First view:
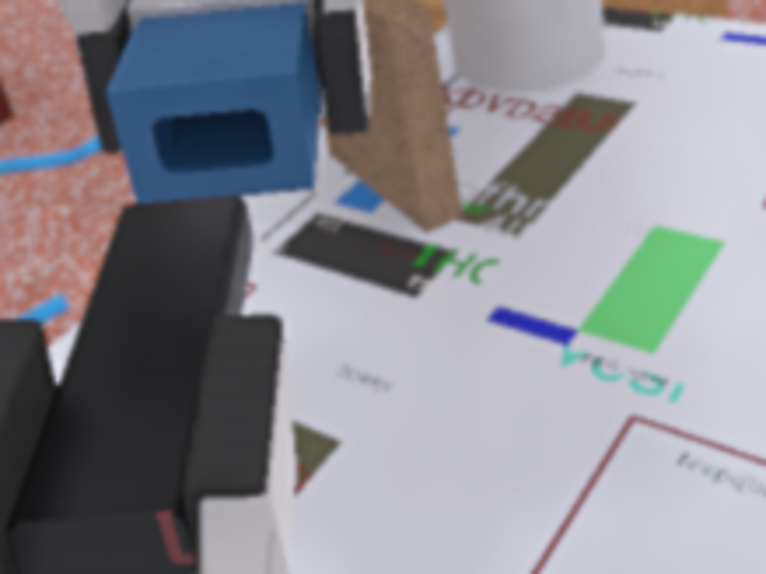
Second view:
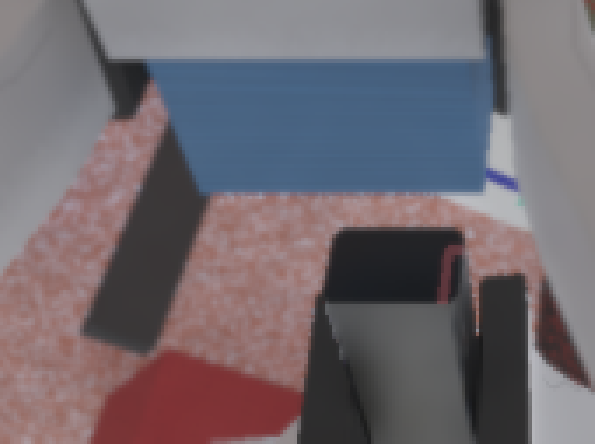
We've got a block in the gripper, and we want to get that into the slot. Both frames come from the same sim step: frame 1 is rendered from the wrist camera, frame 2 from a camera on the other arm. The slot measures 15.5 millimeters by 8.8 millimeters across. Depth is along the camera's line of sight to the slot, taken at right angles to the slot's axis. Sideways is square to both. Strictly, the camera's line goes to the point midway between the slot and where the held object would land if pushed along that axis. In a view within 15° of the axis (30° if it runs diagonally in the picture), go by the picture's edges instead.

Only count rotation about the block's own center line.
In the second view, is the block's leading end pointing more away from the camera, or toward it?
Toward

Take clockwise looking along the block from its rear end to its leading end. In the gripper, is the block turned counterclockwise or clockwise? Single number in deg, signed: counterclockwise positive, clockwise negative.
5

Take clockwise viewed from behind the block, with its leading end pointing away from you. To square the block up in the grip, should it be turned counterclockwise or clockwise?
Clockwise
